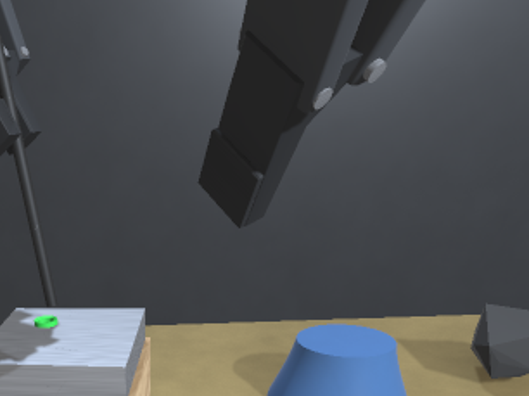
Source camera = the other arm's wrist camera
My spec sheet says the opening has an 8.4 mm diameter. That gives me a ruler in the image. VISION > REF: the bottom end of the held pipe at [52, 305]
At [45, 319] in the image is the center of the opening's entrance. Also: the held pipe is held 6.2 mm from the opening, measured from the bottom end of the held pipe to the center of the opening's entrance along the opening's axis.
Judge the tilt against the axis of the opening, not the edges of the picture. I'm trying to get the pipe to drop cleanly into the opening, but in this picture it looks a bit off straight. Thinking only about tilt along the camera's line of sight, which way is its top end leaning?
Away from the camera
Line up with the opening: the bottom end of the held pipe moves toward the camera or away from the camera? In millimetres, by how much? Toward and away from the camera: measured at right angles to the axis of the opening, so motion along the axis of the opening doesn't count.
Hard to tell from this view: probably between 13.0 mm toward and 1.0 mm toward. I'd look again from closer, or from another side.
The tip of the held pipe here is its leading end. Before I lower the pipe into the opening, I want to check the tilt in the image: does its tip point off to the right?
Yes
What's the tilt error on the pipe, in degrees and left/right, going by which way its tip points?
8° right
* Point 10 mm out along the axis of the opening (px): [44, 301]
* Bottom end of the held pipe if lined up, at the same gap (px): [44, 308]
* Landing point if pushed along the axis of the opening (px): [53, 316]
